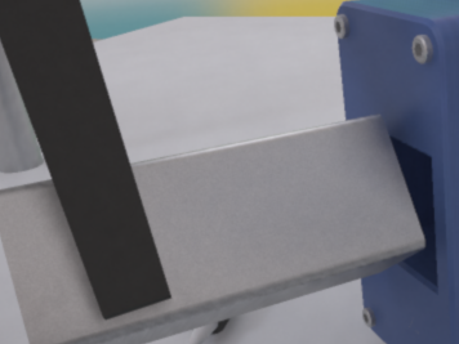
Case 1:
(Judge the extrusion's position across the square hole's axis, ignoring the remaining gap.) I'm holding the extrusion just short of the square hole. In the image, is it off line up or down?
up
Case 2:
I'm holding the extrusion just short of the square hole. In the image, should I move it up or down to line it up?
down
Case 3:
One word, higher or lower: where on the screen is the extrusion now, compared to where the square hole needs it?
higher
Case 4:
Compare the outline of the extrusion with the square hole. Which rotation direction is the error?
Counterclockwise
